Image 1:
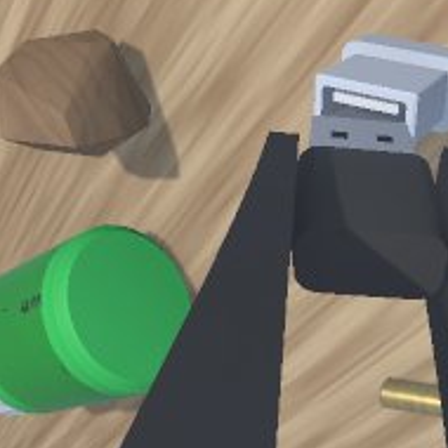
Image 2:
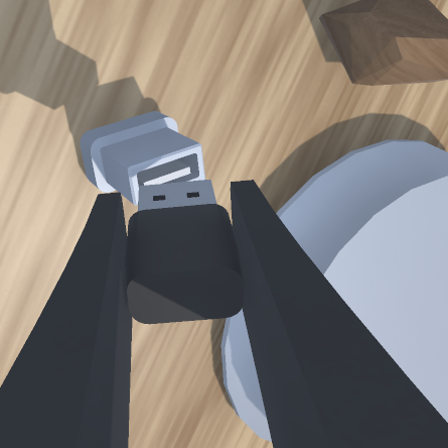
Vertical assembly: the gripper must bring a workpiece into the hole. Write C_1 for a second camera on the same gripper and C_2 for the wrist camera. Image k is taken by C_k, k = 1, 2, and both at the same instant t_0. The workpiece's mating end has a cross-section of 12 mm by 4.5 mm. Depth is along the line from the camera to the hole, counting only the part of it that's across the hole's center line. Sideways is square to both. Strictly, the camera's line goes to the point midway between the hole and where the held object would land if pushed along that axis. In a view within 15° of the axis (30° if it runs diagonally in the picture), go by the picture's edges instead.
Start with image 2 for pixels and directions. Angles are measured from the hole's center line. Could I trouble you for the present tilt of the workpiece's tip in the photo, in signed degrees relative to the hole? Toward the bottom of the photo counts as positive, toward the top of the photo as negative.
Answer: -18°

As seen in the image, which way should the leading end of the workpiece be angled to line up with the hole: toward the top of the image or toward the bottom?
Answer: bottom

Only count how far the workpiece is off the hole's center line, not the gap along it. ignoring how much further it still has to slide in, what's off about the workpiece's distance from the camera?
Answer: it's too close

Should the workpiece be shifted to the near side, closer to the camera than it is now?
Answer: No

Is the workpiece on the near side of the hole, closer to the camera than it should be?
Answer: Yes

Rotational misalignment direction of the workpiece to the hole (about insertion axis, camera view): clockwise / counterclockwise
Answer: clockwise

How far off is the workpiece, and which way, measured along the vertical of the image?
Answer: 2 mm toward the bottom

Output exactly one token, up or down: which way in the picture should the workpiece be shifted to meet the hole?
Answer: up

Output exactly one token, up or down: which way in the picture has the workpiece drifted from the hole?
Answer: down

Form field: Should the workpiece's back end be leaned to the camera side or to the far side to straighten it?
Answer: The back end should be leaned 20° to the far side.

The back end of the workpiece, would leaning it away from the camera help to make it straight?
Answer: Yes

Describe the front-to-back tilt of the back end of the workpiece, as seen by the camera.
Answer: Leaning toward the camera
